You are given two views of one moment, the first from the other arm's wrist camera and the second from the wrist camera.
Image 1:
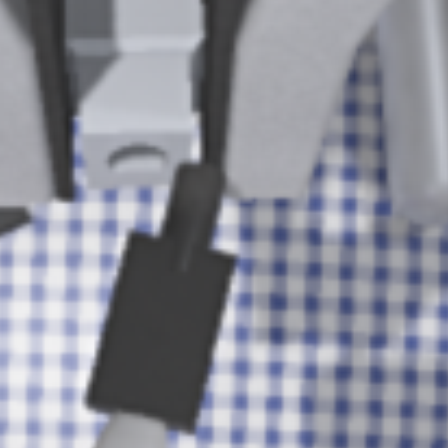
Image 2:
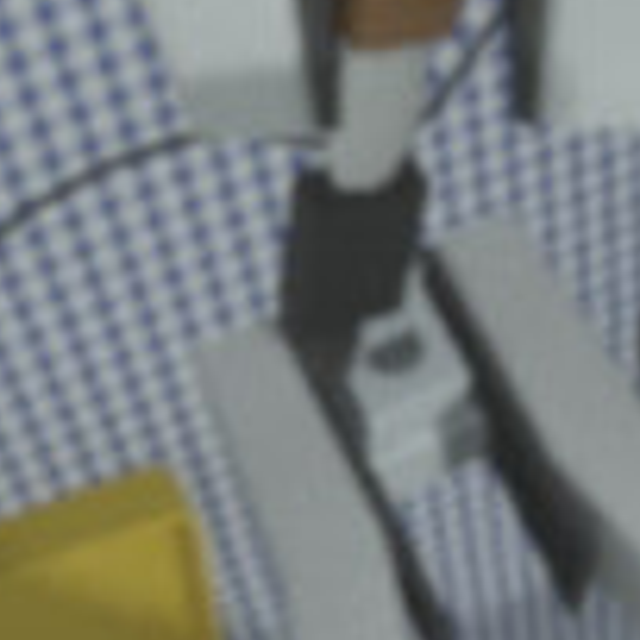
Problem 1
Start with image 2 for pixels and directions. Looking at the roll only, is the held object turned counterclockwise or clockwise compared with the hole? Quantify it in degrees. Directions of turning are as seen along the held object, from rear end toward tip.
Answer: Hard to tell from this view: probably between 7 deg clockwise and 23 deg counterclockwise. A closer look or another angle would help.
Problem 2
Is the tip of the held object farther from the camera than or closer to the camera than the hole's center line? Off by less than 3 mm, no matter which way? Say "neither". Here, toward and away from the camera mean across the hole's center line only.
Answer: neither
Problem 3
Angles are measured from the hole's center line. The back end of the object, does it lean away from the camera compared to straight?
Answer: Yes
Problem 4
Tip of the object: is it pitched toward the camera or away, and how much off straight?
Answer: Toward, 13°
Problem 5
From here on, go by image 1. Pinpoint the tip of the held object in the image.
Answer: (202, 172)
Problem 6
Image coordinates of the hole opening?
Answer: (138, 160)
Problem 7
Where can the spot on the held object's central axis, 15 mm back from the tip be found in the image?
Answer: (167, 309)
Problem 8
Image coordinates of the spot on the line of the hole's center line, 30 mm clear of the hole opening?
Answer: (146, 444)
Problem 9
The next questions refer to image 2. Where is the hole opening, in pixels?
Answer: (393, 349)
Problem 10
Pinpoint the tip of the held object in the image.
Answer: (328, 363)
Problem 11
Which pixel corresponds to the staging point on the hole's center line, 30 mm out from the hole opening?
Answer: (379, 200)
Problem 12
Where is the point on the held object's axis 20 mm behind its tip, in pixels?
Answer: (353, 225)
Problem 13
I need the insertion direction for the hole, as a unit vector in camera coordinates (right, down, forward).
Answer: [0.03, 0.26, 0.97]
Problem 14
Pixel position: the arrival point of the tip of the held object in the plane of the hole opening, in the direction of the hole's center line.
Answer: (329, 367)
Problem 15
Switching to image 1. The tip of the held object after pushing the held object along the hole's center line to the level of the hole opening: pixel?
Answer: (201, 164)
